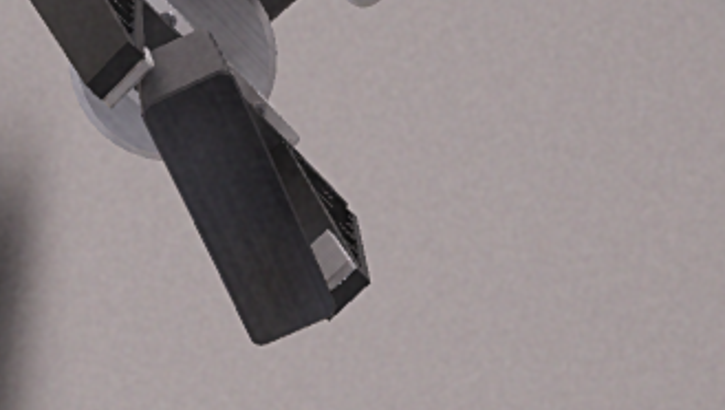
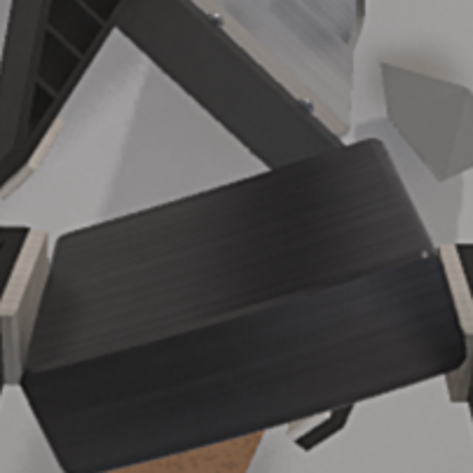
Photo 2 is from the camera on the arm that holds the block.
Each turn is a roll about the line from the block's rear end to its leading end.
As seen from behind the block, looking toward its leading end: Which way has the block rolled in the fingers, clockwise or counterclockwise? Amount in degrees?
20° counterclockwise
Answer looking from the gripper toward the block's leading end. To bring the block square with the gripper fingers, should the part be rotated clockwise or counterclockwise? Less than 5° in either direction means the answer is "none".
clockwise
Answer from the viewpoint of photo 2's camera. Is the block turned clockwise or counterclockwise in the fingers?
counterclockwise
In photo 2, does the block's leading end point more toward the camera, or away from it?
away
